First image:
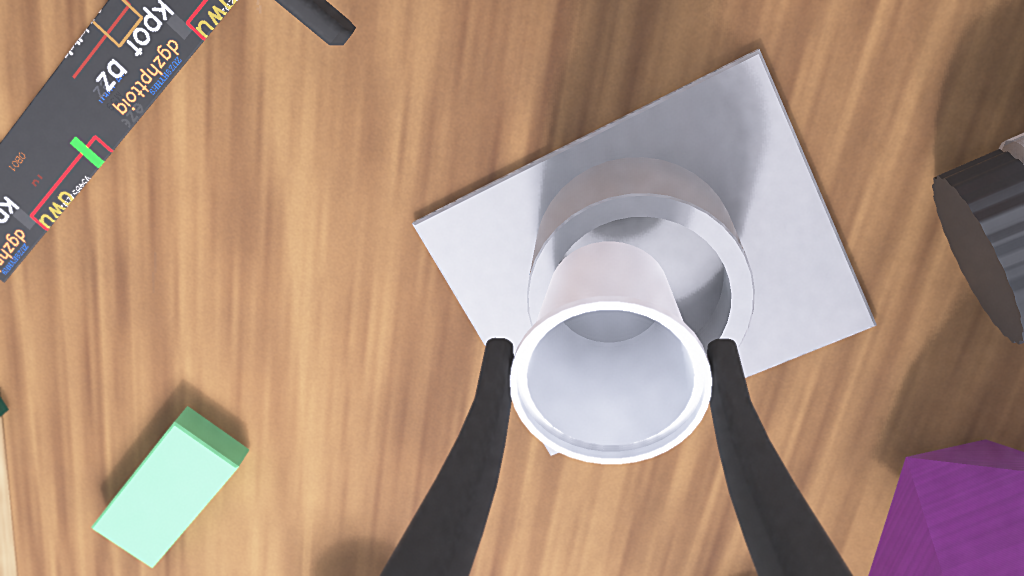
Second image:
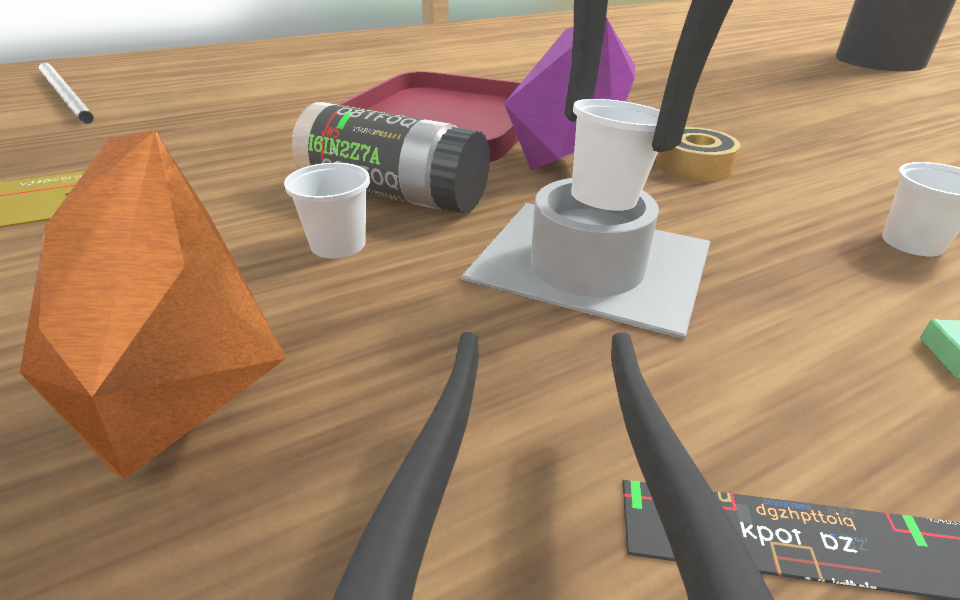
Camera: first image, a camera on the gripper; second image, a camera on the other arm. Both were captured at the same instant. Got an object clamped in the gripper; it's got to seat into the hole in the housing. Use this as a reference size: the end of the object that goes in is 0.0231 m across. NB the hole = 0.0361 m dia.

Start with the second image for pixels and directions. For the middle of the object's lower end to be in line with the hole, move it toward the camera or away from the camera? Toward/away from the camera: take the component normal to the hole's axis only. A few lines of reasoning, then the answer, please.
The second image: leading end at (603, 197), hole at (596, 201)
The first image: leading end at (608, 294), hole at (639, 302)
Let g be the gap along the axis, d the offset away from the second image's camera, and s the offset to the right in the second image
s ≈ 2.4 mm
In the second image it looks 1.8 mm out along the axis: 0.9 g + 0.43 d = 1.8
In the first image it looks -2.1 mm out along the axis: 0.41 g + 0.78 d + 0.47 s = -2.1
Solving: g = 5.3 mm, d = -6.9 mm
So: Away
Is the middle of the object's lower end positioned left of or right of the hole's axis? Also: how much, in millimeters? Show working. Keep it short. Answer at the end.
Leading end at (603, 197), hole at (596, 201)
Gap along the axis ≈ 5.4 mm
Pushed straight in, it lands at (601, 211)
Its miss has a component of 6.7 px right
Scale that way ≈ 2.79 px/mm
Offset = 6.7 / 2.79 = 2.4 mm
So: 2.4 mm right
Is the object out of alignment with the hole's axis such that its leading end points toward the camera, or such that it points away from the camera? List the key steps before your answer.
If it were straight, the object would be seen about 65° from end-on
It's seen about 71° from end-on
Its tail end leans 71 - 65 = 6° away from the camera, so its leading end points toward the camera
So: Toward
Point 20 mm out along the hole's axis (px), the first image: (644, 347)
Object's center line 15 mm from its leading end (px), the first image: (609, 337)
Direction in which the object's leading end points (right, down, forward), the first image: [0.09, -0.51, 0.86]
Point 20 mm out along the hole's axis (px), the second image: (603, 149)
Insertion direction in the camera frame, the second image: [-0.01, 0.81, 0.59]
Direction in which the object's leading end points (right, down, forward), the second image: [-0.11, 0.84, 0.52]
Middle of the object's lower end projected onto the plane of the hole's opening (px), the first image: (608, 283)
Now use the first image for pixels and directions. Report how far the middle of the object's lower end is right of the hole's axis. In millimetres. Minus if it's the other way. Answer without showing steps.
-5.9
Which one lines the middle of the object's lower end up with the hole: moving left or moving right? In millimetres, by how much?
5.9 mm right
